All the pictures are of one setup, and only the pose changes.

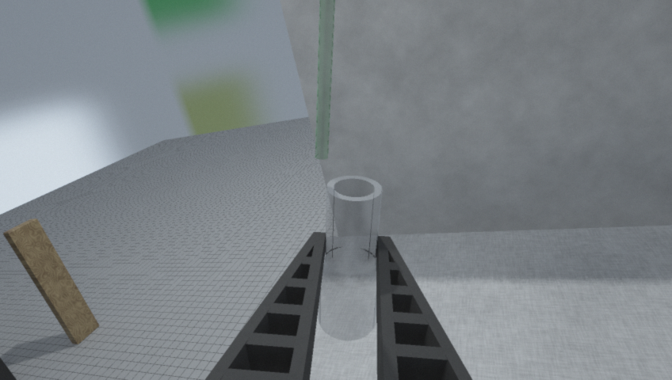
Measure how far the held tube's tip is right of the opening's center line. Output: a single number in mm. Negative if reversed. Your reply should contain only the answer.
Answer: -11.9

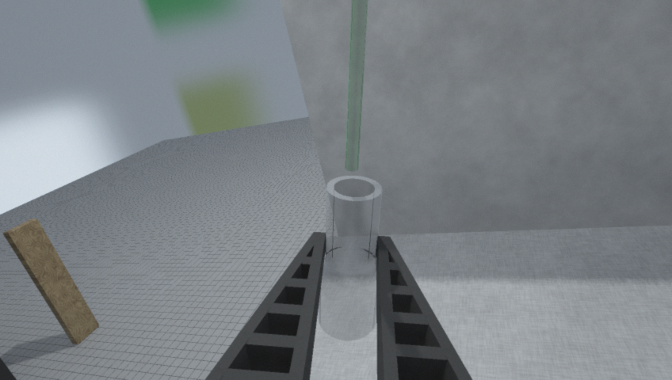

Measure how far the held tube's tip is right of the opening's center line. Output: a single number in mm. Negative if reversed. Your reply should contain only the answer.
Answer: -1.3

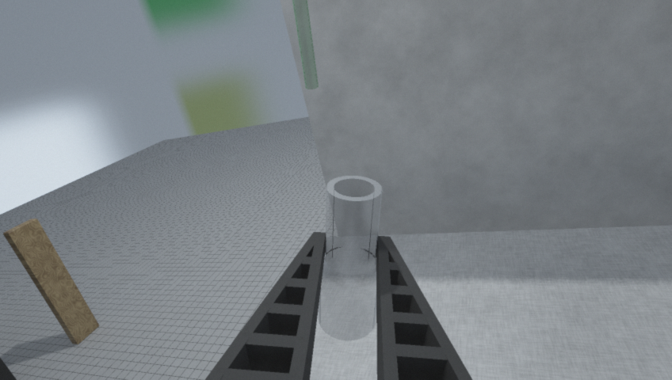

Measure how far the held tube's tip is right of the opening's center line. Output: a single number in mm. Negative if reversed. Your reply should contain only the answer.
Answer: -15.9

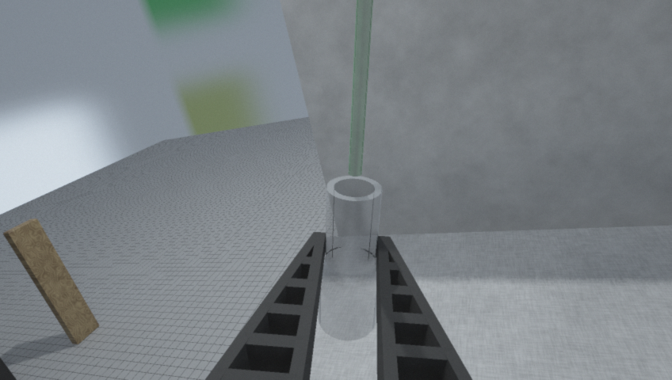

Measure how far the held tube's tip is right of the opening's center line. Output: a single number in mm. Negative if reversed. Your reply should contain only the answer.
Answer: 0.0

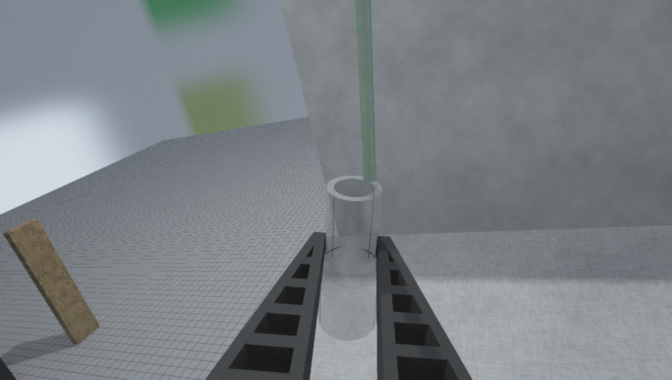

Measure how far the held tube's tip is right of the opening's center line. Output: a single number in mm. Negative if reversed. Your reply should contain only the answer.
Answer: 5.3
